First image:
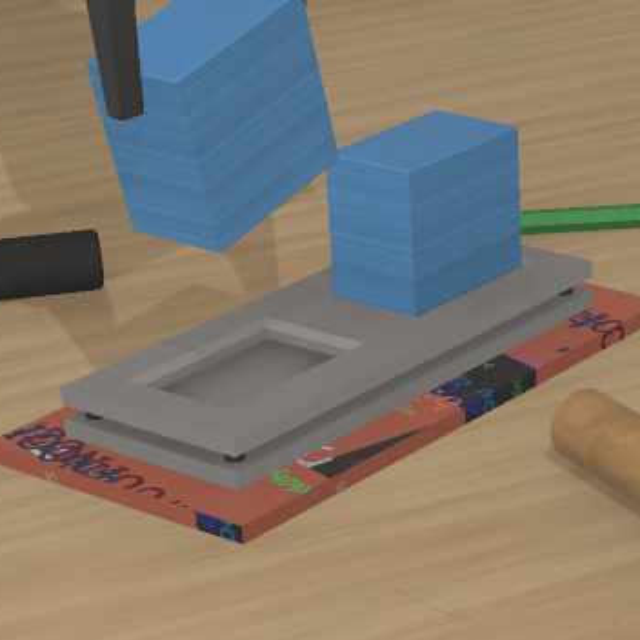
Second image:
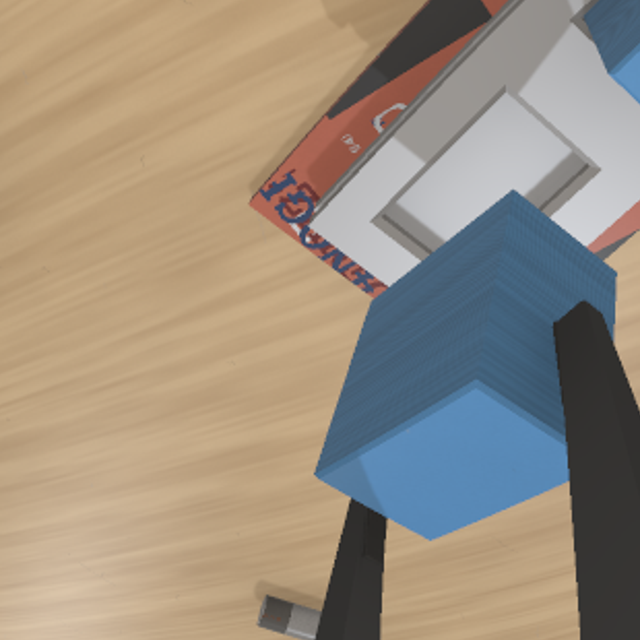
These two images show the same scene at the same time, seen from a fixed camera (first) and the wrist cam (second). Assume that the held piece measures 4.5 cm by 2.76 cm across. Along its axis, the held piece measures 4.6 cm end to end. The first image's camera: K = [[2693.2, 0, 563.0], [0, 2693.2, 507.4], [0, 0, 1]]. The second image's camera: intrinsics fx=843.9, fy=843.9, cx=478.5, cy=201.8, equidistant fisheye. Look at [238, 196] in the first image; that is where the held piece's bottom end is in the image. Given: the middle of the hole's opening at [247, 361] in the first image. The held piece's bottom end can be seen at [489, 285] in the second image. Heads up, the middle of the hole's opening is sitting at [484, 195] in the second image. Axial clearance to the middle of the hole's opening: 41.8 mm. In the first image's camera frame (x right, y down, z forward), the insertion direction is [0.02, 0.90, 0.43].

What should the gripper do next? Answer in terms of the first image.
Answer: Tilt the held piece's back end 8.7° right and 11.1° away from the camera, pivoting on its leading end. Move the held piece 0.8 mm left and 1.4 mm toward the camera. Then slide it straight in.
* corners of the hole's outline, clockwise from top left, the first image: [139, 379], [266, 321], [352, 343], [226, 404]
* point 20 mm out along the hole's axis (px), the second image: [484, 236]
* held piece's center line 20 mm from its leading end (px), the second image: [473, 359]
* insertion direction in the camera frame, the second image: [0.00, -0.47, 0.88]
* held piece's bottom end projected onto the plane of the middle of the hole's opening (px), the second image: [487, 190]
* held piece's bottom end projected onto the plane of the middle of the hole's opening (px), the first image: [250, 359]

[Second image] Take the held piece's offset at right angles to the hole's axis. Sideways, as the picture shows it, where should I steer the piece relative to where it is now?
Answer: Further left

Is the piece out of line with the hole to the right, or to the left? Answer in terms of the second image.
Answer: right

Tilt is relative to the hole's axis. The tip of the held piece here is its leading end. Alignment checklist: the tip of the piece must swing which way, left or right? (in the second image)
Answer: left

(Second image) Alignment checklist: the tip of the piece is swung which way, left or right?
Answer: right
